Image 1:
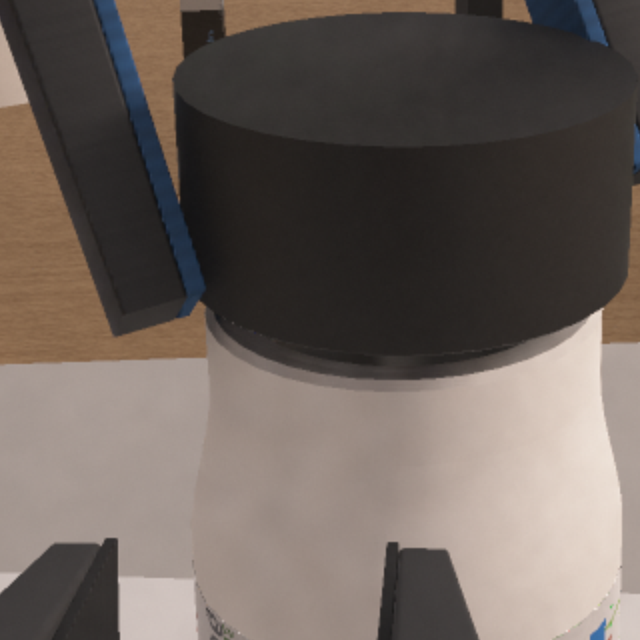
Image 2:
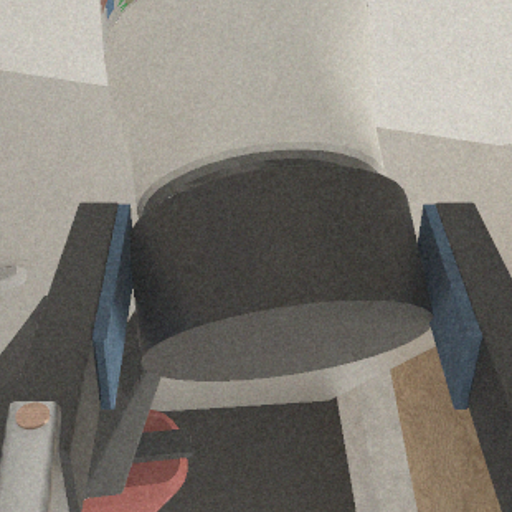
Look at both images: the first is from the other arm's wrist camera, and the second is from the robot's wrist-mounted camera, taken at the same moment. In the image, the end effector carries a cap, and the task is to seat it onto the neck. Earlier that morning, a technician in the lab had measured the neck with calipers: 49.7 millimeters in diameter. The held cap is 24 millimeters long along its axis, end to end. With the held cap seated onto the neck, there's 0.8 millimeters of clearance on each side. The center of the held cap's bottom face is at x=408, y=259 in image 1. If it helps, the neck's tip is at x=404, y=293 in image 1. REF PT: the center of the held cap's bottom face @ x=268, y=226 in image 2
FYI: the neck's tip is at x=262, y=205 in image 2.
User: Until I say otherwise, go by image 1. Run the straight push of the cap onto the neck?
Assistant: Yes. It's lined up and straight, so guide it straight on.
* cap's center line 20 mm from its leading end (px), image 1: x=407, y=105
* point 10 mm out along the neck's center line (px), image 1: x=403, y=219
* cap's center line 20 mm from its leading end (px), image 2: x=283, y=324
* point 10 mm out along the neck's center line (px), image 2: x=269, y=252
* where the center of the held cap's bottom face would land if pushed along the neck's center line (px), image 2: x=264, y=205
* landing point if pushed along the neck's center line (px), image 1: x=408, y=293
